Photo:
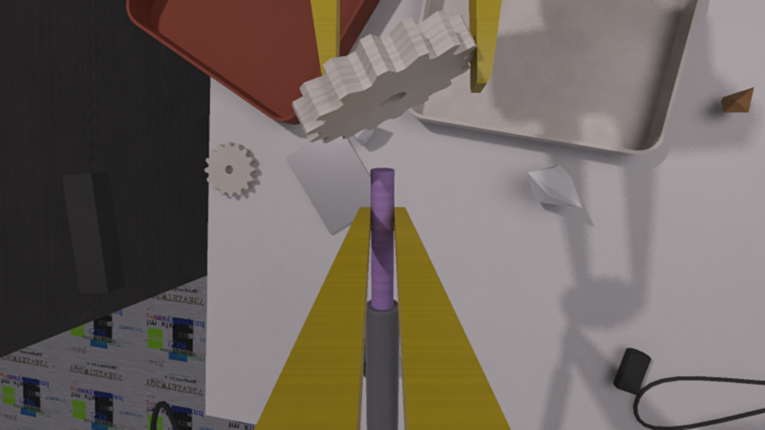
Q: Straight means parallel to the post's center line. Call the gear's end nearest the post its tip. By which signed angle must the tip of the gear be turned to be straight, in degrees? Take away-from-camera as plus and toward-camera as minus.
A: +16.6°

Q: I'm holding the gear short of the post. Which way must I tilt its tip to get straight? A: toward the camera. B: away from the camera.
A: B

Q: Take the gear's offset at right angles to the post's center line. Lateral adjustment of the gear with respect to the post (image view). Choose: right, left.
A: Left

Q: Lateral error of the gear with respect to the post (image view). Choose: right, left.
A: Right

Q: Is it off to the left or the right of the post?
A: right

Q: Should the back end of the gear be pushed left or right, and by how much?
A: Right, 26.0°

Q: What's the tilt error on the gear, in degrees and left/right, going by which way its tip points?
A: 26.0° right

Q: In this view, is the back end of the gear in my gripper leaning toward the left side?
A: Yes

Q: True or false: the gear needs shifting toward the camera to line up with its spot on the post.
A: False
